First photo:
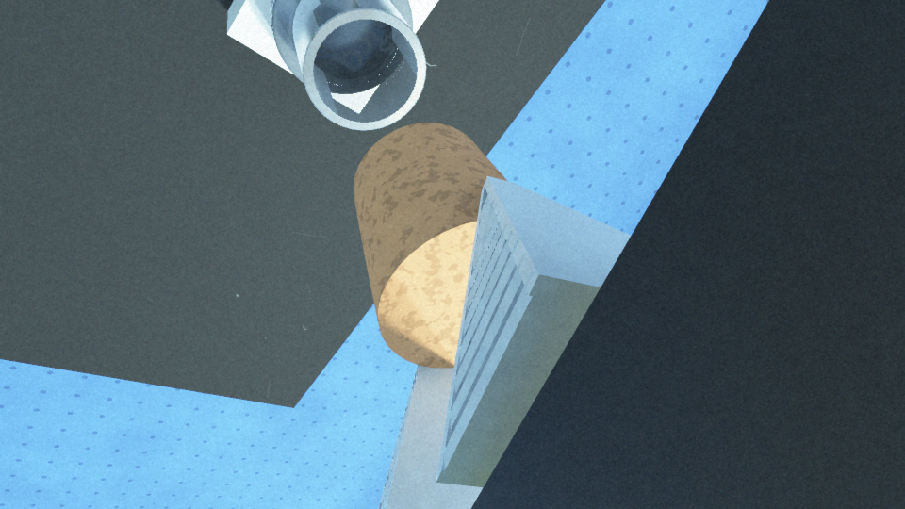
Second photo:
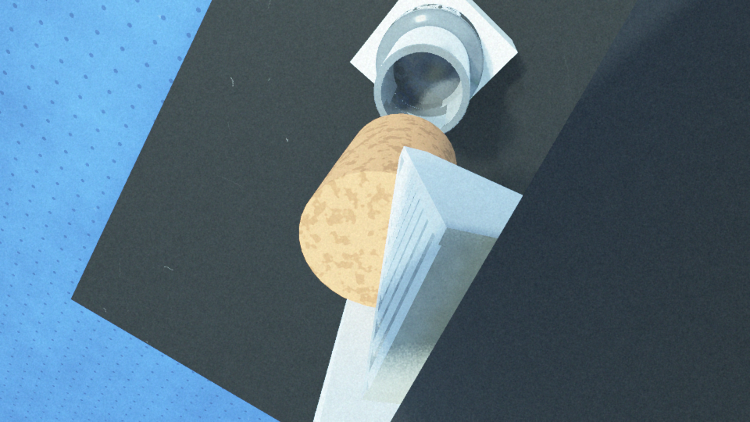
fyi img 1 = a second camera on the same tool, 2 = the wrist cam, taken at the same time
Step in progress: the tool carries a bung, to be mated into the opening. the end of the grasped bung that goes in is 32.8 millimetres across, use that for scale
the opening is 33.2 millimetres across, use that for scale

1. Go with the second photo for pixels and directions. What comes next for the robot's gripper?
It's lined up and straight, so guide it straight in.
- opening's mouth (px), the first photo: (366, 73)
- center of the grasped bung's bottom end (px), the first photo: (420, 185)
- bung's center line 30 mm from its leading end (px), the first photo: (461, 269)
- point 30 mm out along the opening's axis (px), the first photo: (386, 113)
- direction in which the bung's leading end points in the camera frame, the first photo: [-0.29, -0.61, 0.73]
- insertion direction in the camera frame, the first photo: [-0.29, -0.61, 0.73]
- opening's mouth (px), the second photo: (421, 94)
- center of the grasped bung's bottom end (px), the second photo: (401, 166)
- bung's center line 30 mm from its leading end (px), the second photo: (385, 224)
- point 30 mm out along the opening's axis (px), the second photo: (414, 119)
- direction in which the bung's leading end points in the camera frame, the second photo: [0.17, -0.52, 0.84]
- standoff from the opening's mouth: 68 mm
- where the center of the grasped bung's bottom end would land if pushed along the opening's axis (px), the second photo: (420, 94)
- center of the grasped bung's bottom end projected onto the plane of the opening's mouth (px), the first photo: (367, 74)
